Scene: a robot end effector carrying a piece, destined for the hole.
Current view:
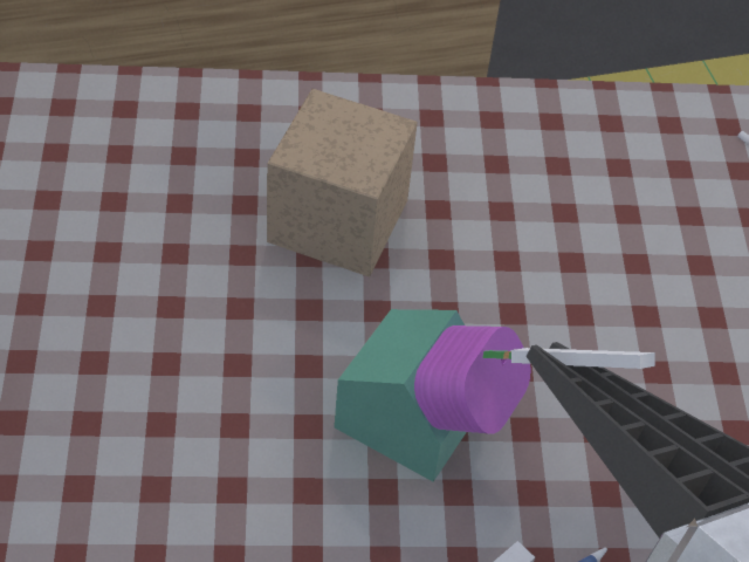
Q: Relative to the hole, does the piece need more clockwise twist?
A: No.
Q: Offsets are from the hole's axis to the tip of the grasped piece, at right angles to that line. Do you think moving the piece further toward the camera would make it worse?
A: Yes
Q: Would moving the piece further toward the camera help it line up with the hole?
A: No
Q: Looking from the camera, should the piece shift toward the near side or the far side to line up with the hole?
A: Far side
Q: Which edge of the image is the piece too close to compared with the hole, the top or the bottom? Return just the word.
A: top
